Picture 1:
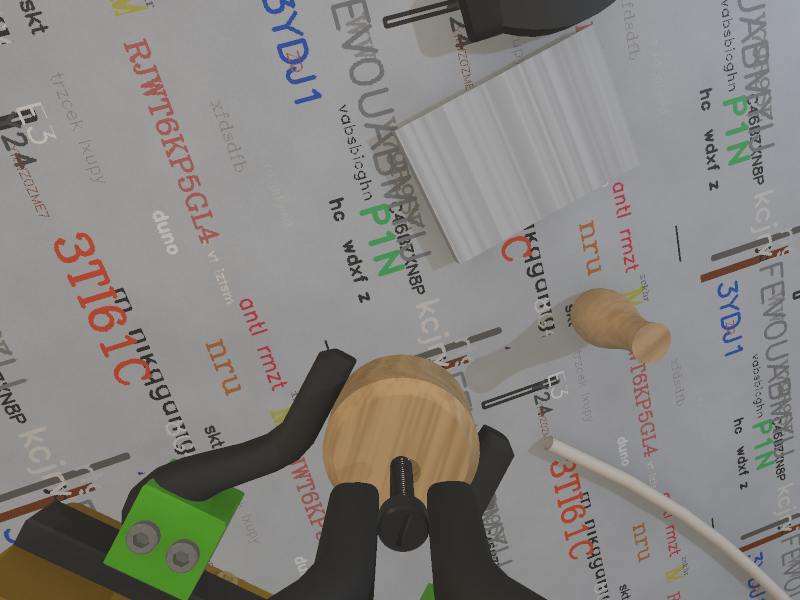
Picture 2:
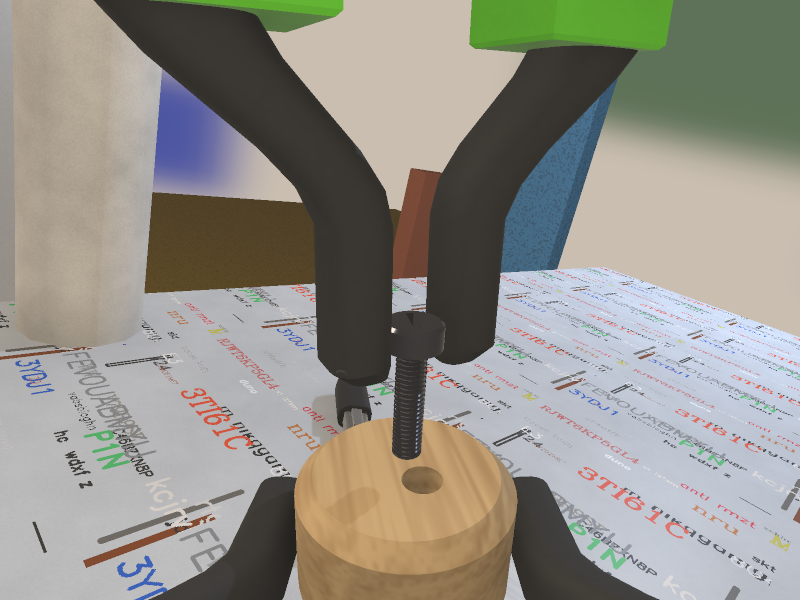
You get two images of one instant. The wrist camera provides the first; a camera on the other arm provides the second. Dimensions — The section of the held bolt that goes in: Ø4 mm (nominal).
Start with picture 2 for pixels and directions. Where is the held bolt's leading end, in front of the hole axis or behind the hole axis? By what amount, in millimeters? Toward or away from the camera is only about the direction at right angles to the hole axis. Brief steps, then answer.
Picture 2: leading end at (406, 451), hole at (422, 479)
Picture 1: leading end at (400, 465), hole at (405, 471)
Let g be the gap along the axis, d the offset away from picture 2's camera, and s the offset to the right in picture 2
s ≈ -2.2 mm
In picture 2 it looks 3.4 mm out along the axis: 0.78 g + 0.63 d + 0.01 s = 3.4
In picture 1 it looks -1.1 mm out along the axis: 0.5 g - 0.74 d + 0.46 s = -1.1
Solving: g = 2.8 mm, d = 2.0 mm
Final answer: Behind, 2.0 mm
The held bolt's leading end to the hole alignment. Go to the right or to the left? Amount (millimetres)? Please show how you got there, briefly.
Leading end at (406, 451), hole at (422, 479)
Gap along the axis ≈ 2.8 mm
Pushed straight in, it lands at (405, 468)
Its miss has a component of 17.1 px to the left
Scale that way ≈ 7.62 px/mm
Offset = 17.1 / 7.62 = 2.2 mm
Final answer: Right, 2.2 mm
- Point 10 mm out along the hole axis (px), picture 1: (406, 503)
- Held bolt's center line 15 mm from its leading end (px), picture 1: (403, 516)
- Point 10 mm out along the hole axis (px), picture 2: (425, 413)
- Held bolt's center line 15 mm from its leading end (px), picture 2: (412, 347)
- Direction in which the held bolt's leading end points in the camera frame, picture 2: [-0.05, 0.94, 0.34]
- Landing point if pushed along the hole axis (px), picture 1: (400, 457)
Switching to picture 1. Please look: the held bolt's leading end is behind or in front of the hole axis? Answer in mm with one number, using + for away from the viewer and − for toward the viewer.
-2.8
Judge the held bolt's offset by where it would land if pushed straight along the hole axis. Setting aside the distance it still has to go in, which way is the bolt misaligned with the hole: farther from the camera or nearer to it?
Nearer
